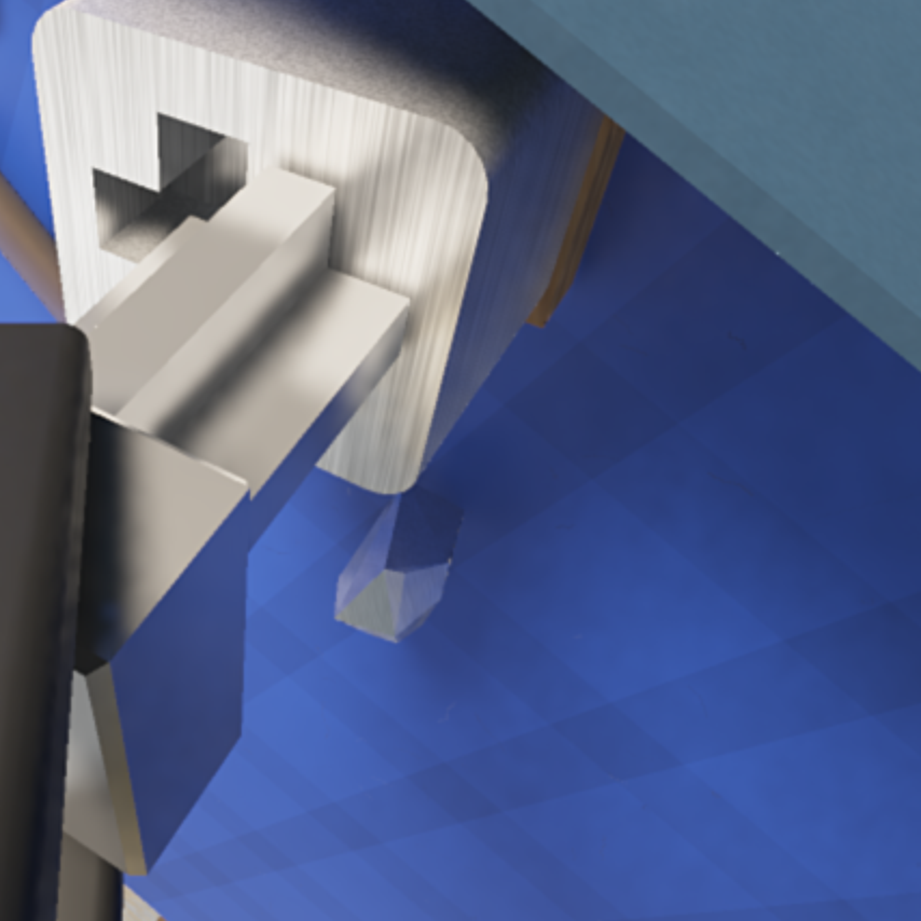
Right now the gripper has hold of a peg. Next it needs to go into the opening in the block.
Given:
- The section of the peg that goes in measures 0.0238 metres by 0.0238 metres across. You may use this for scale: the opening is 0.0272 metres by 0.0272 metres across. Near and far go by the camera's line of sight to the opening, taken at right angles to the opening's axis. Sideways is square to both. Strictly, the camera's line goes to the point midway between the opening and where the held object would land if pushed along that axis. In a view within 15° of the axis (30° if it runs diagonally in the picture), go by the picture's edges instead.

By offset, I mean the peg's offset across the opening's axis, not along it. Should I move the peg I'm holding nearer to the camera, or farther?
I should move it farther.
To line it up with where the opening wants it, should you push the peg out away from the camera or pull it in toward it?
Push out
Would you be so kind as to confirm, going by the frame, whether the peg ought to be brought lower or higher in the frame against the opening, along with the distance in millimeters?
Higher, 8.7 mm
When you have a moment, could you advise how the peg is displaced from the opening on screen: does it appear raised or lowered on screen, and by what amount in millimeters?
Lowered, 8.7 mm
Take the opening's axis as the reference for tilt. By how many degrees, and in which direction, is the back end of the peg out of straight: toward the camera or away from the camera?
1.7°, away from the camera
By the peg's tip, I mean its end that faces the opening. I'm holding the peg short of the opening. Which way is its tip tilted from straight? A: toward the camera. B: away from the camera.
A
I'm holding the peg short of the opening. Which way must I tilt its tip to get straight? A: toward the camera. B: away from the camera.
B
